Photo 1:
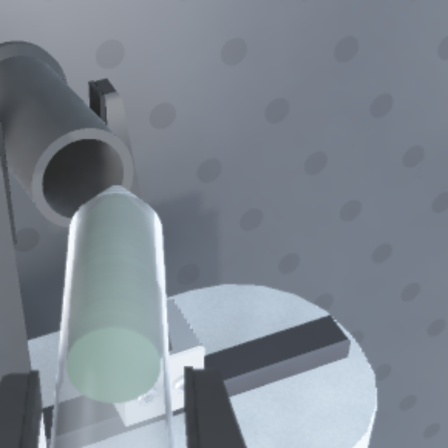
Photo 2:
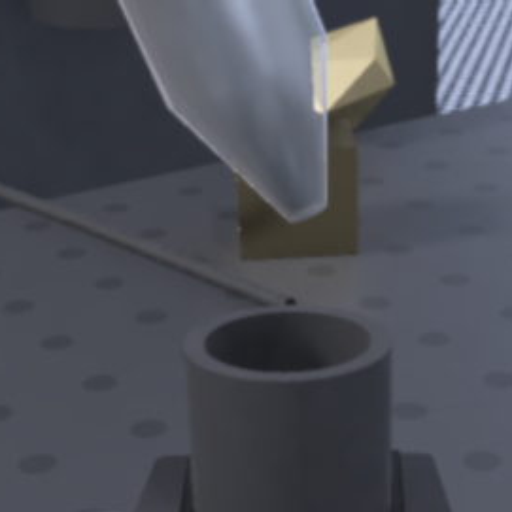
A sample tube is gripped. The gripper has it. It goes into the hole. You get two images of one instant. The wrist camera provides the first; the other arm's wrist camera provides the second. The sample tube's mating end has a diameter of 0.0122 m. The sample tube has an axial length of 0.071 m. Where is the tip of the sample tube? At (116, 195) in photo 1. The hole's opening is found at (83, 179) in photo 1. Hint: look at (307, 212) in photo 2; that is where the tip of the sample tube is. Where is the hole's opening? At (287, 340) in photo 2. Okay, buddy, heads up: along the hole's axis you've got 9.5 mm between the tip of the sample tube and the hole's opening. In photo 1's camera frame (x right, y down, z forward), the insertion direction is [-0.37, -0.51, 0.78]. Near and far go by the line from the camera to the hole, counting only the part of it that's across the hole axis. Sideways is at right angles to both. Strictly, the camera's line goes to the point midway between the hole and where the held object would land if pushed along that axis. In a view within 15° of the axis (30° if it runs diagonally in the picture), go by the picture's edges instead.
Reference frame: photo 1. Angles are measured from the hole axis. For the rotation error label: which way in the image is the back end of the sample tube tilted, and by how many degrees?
Left, 19°
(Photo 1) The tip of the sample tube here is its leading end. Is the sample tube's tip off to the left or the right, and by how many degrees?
The right, 19°
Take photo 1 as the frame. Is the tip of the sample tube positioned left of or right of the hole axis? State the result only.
Right
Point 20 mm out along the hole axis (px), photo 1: (134, 240)
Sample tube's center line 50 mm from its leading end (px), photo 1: (112, 428)
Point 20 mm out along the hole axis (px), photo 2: (279, 69)
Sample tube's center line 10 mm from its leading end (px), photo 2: (252, 84)
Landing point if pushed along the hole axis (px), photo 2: (310, 333)
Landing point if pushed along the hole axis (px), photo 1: (93, 167)
